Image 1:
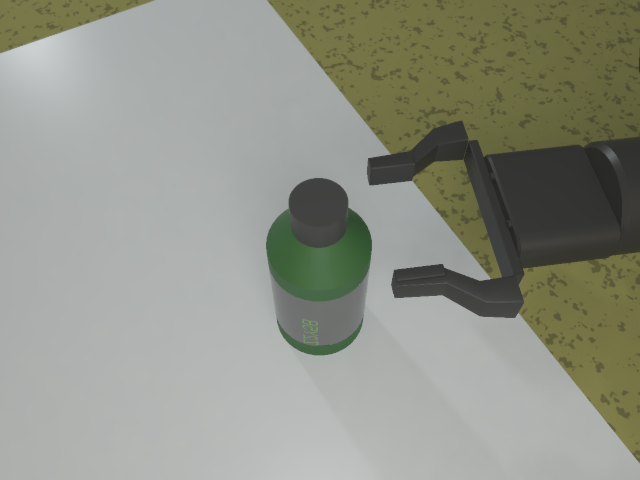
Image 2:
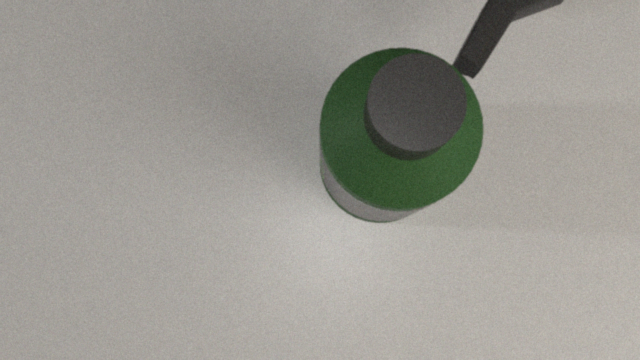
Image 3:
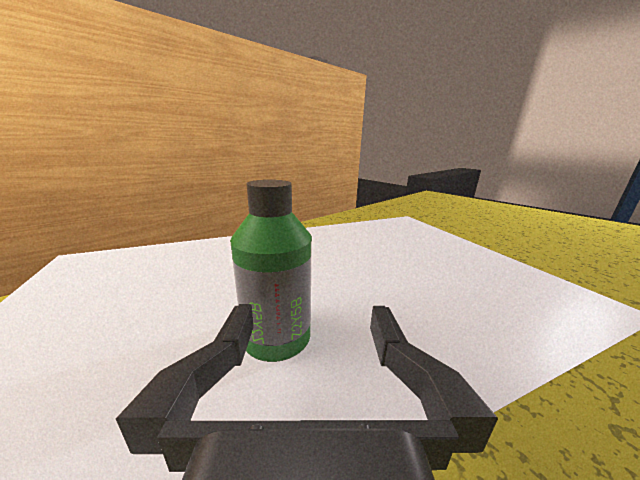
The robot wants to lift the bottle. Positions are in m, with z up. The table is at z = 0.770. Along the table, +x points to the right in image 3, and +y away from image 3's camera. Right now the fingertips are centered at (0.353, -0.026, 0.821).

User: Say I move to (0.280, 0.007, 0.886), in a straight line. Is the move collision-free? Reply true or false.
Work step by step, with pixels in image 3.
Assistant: Path of the gripper's tip: (312, 316) to (196, 193)
Height above the table: 0.051 m to 0.116 m
After 0.064 m, a finger hits the bottle at (298, 249).
Answer: false

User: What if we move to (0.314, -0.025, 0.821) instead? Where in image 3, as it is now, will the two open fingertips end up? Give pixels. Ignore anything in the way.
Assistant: (186, 314) and (305, 315)

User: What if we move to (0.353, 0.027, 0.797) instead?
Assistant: (271, 297) and (355, 298)

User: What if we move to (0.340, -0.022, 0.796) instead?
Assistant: (237, 344) and (346, 345)

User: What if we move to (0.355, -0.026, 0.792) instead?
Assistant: (259, 353) and (369, 354)

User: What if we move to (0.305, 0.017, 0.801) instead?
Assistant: (206, 299) and (297, 300)

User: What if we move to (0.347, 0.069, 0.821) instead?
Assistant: (271, 249) and (346, 250)

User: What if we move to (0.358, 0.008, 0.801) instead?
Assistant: (272, 308) and (366, 309)
